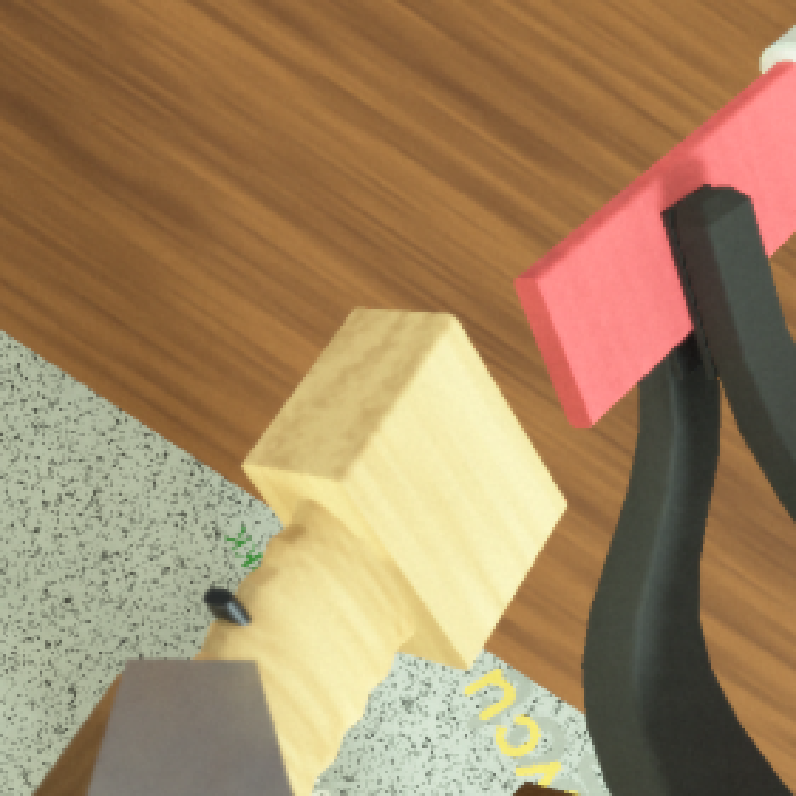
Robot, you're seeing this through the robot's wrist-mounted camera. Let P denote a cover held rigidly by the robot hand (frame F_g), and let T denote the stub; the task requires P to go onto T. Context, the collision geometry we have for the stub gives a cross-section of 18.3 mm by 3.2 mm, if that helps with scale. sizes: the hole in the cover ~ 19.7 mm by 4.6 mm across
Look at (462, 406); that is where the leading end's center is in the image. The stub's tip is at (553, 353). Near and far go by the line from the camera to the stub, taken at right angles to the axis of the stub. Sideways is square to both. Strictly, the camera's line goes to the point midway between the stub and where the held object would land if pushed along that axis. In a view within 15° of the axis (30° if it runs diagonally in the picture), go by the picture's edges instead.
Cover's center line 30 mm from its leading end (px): (307, 642)
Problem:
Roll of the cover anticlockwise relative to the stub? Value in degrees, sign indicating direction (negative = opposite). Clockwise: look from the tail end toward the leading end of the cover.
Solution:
-6
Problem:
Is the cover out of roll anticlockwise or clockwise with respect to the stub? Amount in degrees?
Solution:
Clockwise, 6 degrees
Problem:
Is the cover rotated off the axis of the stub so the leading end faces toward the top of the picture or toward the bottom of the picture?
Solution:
Up
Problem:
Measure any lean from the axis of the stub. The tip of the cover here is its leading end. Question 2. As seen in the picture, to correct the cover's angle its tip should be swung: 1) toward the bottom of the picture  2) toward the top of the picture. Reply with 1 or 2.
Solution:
1
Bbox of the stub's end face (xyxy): [511, 277, 594, 428]
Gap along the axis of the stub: 14.1 mm
